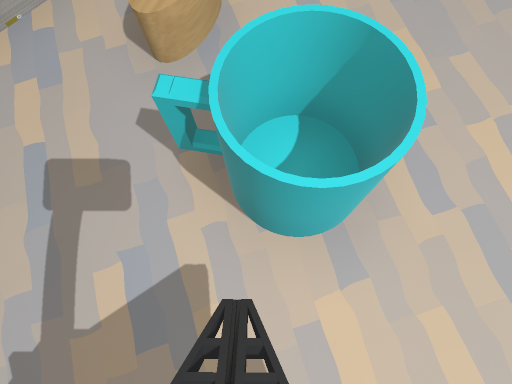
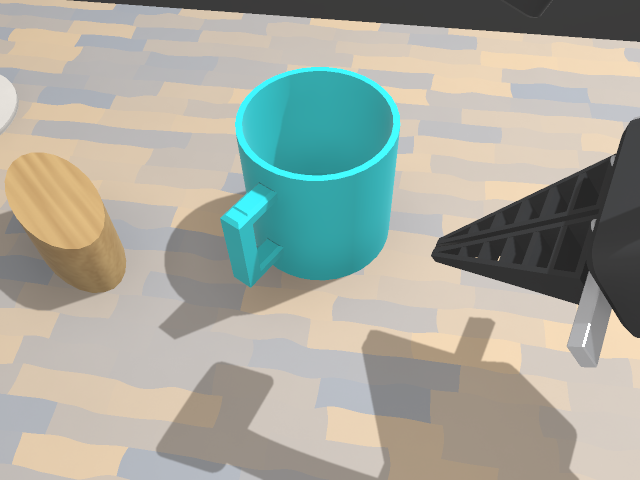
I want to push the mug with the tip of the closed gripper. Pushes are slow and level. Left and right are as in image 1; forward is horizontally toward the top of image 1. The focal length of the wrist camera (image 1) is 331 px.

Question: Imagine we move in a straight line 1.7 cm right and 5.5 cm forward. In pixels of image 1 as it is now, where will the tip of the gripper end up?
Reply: (279, 169)

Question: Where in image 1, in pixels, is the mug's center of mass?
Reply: (290, 143)

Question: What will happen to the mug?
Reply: It slides along with almost no turn.

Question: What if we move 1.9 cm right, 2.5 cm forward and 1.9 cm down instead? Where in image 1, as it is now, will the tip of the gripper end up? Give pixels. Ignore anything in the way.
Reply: (282, 246)
